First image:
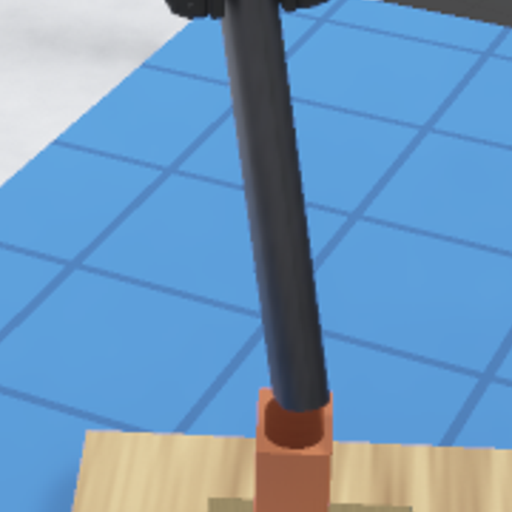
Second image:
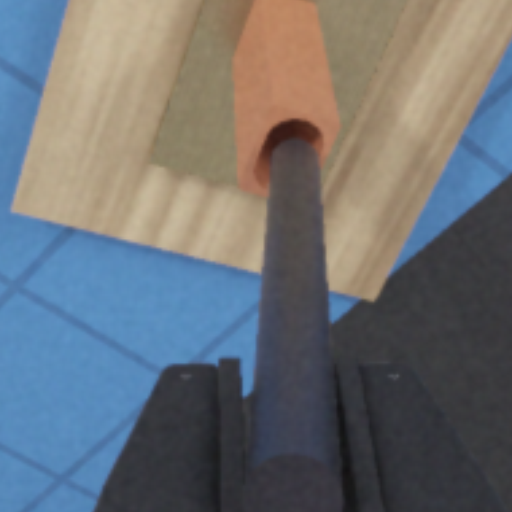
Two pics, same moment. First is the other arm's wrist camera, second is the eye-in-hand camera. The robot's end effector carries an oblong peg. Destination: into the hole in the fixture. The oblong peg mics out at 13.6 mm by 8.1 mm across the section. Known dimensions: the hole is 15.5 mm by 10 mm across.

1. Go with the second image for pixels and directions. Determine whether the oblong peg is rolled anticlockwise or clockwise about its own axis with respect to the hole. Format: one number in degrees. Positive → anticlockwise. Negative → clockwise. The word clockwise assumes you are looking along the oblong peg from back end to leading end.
18
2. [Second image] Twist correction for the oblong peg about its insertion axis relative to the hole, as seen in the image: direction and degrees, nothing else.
clockwise 18°
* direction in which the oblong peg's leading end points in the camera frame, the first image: [0.14, 0.95, 0.26]
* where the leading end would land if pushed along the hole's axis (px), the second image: (292, 160)
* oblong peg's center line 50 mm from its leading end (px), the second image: (293, 318)
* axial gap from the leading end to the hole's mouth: 5.2 mm
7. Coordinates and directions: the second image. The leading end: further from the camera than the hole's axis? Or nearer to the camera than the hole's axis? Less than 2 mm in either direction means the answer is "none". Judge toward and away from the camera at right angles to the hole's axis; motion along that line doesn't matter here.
none
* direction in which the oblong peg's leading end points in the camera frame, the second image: [0.08, -0.23, 0.97]
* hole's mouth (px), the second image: (288, 157)
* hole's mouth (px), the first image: (294, 420)
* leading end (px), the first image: (301, 396)
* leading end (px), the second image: (294, 178)
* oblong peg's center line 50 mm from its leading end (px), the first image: (261, 101)
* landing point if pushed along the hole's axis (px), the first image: (299, 422)
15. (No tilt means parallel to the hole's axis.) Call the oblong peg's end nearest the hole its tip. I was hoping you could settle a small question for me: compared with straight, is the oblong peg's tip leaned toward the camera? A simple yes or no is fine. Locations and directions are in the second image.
No
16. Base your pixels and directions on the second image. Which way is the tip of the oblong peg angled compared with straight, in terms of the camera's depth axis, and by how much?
Away from the camera, 17°
